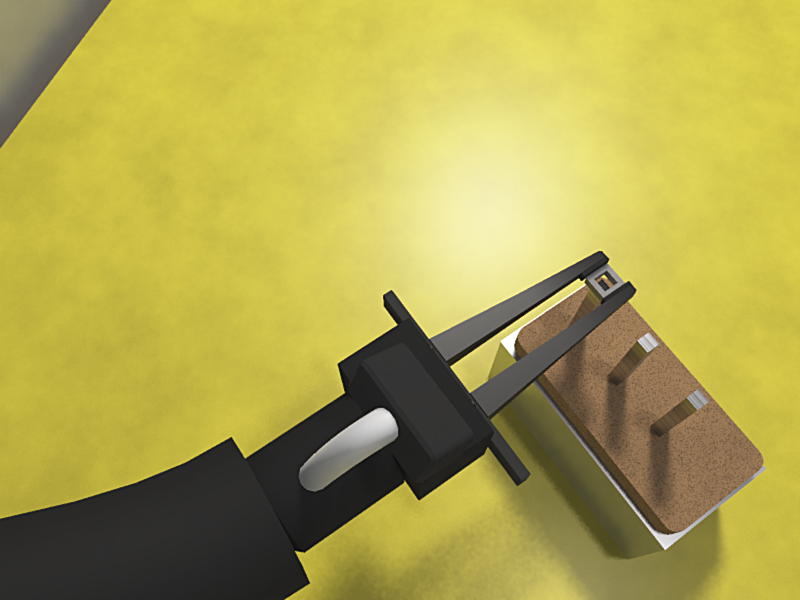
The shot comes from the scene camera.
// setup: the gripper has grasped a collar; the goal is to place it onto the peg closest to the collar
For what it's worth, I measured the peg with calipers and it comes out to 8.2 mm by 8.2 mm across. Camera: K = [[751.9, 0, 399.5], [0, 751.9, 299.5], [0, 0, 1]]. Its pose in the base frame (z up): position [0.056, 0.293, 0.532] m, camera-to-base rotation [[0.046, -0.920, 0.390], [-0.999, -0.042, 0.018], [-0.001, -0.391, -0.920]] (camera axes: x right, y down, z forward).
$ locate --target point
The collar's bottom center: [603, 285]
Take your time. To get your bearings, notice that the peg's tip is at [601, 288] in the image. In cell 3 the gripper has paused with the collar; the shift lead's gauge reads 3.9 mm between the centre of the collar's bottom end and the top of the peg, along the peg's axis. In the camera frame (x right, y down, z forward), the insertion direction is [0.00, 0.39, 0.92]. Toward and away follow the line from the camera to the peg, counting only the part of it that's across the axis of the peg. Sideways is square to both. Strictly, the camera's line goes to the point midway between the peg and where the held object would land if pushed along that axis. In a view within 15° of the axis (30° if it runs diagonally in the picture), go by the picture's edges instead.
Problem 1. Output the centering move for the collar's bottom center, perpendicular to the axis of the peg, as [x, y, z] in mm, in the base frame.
[-0.2, 0.0, 0.0]
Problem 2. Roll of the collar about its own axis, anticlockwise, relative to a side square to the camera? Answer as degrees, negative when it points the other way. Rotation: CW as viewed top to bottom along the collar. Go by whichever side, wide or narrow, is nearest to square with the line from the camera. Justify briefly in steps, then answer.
Across its bottom, its midline runs from [594, 274] to [612, 295]
Square to the camera, that would run from [590, 278] to [616, 292]
So it's rolled about 23° clockwise
Answer: -23
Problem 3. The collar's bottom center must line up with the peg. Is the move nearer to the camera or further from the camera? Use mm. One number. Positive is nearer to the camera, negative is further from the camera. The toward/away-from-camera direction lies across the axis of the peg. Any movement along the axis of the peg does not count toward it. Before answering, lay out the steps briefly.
Bottom at [603, 285], peg at [601, 288]
Gap along the axis ≈ 3.9 mm
Pushed straight on, it lands at [601, 288]
Its miss has a component of 0.3 px further from the camera
Scale that way ≈ 1.63 px/mm
Offset = 0.3 / 1.63 = 0.2 mm
Answer: 0.2
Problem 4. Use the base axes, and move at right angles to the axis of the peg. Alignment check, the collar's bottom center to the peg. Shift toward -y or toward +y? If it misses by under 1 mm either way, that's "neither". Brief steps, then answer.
Move to the right ≈ 0.1 mm, along [-0.51, -0.86, 0.00]
Move further from the camera ≈ -0.2 mm, along [0.86, -0.51, 0.00]
y: 0.1 × -0.86 + -0.2 × -0.51 = 0.0 mm
Answer: neither
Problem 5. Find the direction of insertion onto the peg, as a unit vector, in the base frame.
[0.00, 0.00, -1.00]
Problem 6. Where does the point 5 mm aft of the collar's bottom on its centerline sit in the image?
[605, 281]
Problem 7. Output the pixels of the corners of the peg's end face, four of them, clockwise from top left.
[590, 286], [602, 279], [612, 290], [600, 298]
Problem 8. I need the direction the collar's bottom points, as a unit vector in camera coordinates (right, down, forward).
[0.01, 0.40, 0.92]
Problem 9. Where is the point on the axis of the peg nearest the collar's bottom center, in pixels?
[603, 285]
